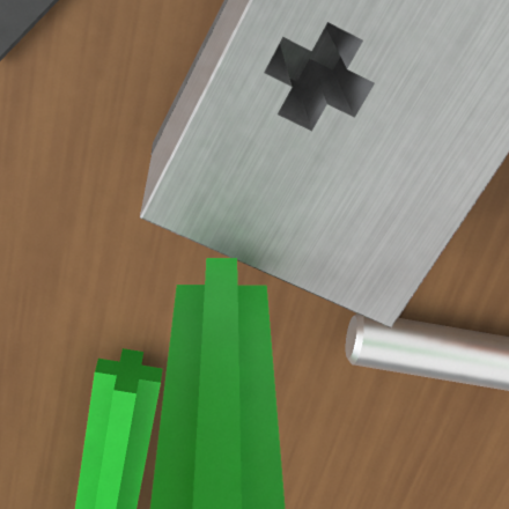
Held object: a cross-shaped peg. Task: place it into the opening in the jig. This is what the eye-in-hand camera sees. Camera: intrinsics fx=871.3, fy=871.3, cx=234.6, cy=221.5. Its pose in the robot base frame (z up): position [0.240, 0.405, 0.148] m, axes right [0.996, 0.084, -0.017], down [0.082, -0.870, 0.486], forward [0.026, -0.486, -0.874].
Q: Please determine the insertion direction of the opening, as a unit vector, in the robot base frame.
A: [-0.03, -0.07, -1.00]
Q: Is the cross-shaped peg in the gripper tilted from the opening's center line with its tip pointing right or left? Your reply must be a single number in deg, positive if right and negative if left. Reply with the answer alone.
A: +1
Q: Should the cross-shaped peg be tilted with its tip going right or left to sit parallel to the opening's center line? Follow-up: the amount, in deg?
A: left, 1 deg
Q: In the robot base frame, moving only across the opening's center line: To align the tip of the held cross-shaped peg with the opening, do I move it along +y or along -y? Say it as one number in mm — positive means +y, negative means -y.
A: +34
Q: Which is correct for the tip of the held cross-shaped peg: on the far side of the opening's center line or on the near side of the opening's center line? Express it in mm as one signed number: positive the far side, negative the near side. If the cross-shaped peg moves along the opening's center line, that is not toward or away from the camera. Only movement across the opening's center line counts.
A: +31
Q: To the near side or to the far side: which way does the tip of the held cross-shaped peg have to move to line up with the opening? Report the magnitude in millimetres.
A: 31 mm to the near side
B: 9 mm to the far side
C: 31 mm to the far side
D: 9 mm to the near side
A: A
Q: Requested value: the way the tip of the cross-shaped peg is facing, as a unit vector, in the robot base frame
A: [-0.01, -0.09, -1.00]
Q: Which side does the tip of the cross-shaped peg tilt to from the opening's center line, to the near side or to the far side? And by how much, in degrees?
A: far side, 1 deg
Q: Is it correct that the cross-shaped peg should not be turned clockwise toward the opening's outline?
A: No
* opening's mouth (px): [319, 78]
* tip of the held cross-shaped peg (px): [221, 298]
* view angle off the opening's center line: 17 deg
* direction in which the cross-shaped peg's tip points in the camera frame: [-0.01, -0.41, 0.91]
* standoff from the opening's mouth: 4 mm
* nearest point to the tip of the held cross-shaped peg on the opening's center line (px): [322, 85]
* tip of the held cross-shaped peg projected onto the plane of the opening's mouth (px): [221, 286]
